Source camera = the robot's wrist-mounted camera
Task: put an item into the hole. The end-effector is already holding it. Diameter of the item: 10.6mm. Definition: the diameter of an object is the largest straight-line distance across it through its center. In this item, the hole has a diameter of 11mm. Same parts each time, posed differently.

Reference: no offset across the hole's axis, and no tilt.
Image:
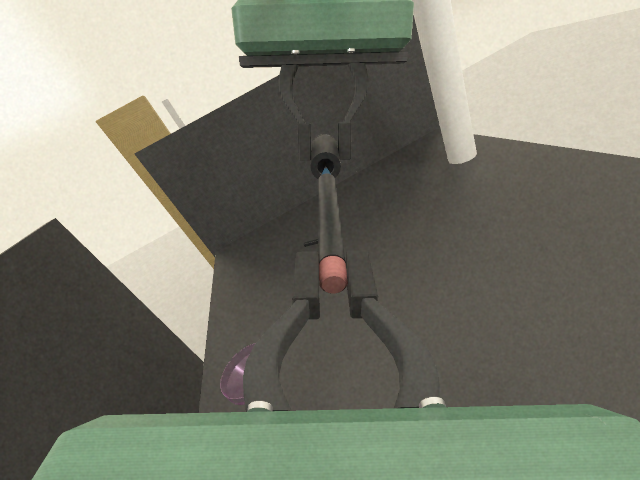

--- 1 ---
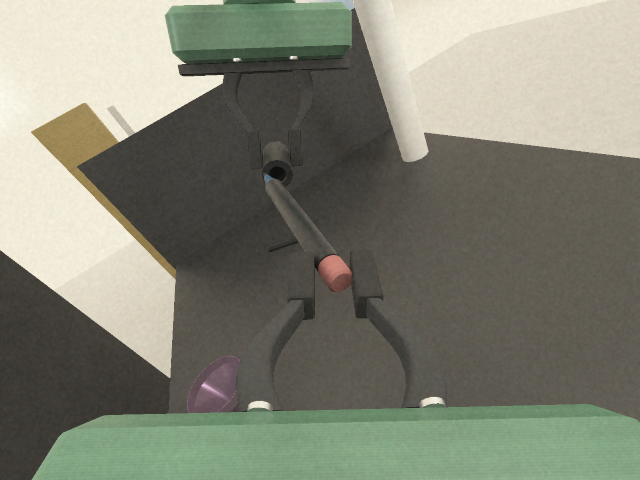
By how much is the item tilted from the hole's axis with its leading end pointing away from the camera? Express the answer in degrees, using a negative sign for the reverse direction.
+1
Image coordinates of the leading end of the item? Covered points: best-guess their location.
(264, 173)
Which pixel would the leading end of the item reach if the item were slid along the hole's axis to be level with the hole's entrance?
(264, 172)
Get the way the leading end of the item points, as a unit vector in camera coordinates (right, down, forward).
[-0.39, -0.53, 0.76]
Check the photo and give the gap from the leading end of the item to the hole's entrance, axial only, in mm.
2.6

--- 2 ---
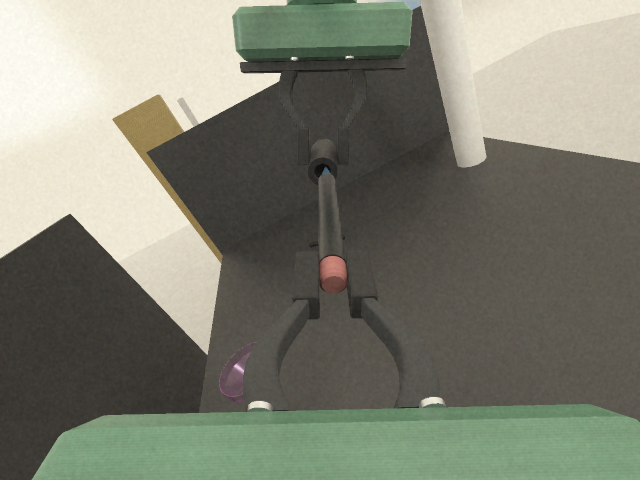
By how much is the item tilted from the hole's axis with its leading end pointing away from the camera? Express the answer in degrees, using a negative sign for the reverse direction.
0
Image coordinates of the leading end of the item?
(325, 167)
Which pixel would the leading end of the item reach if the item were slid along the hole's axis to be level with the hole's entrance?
(325, 166)
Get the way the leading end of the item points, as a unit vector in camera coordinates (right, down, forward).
[-0.01, -0.58, 0.81]
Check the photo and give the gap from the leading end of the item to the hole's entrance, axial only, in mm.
0.9

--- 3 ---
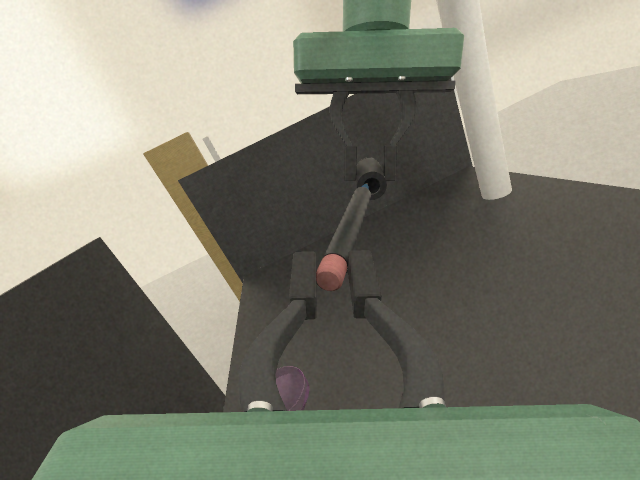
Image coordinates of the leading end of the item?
(366, 183)
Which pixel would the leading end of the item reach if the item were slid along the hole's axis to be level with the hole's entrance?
(366, 182)
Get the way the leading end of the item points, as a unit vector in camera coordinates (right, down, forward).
[0.25, -0.48, 0.84]
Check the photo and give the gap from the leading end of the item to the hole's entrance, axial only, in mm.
1.2

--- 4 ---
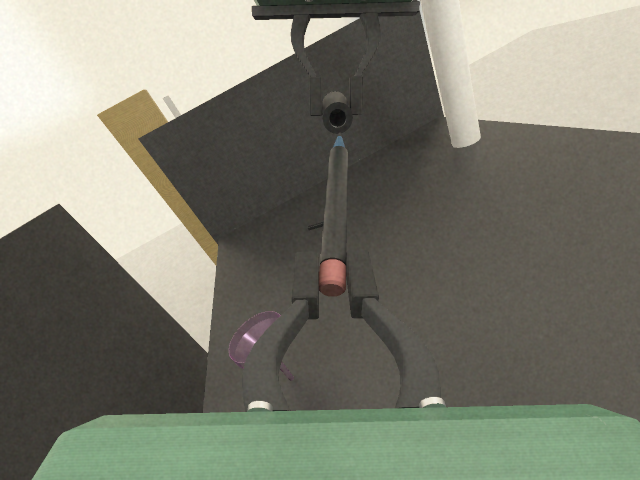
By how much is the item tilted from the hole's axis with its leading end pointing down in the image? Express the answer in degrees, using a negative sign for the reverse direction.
-13
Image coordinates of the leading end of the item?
(339, 133)
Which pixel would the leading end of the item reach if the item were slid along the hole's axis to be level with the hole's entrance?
(337, 123)
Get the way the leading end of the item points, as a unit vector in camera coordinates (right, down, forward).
[0.07, -0.75, 0.66]
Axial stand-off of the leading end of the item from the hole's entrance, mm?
Unclear when looking along the axis: probably 13 to 37 mm. A look from the side would help.

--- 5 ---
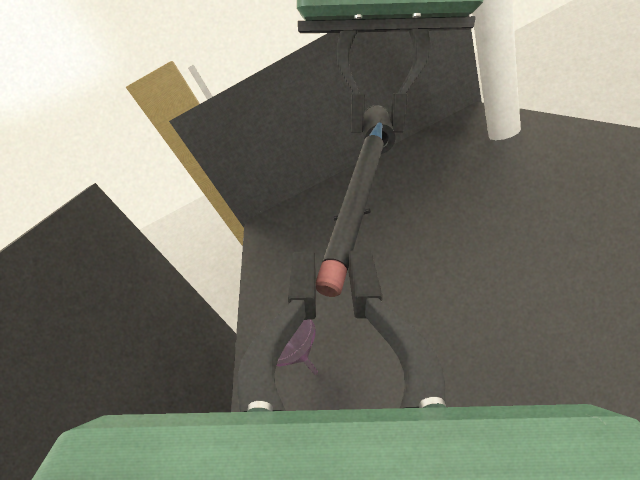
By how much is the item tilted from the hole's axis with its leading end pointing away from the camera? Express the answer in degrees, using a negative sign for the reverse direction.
-9
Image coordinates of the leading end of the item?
(381, 119)
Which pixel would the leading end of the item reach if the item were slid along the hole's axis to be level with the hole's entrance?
(378, 110)
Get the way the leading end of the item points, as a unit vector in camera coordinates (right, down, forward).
[0.29, -0.79, 0.55]
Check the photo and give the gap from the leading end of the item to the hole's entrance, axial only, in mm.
17.7
